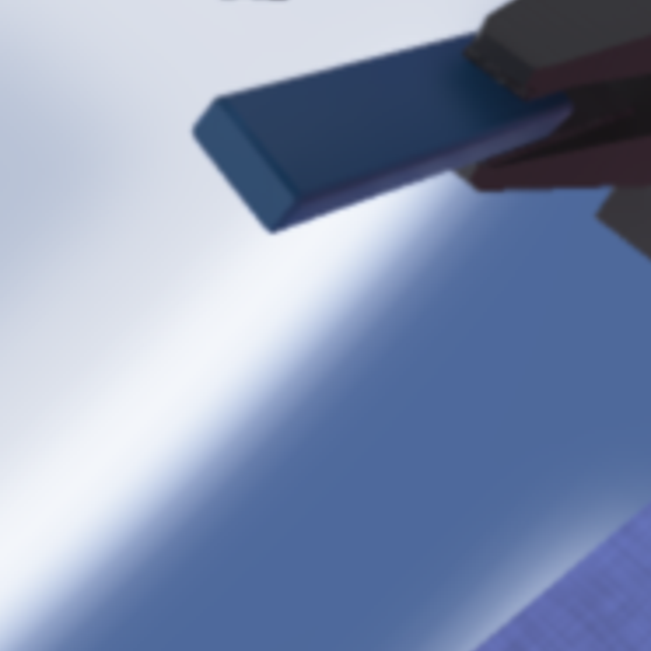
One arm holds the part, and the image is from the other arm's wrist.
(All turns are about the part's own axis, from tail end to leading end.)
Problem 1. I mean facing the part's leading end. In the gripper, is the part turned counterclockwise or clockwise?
Clockwise
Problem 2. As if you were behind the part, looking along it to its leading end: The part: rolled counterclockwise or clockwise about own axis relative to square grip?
Counterclockwise
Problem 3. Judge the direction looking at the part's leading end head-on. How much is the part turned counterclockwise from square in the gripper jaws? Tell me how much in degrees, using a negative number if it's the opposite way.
-12.5
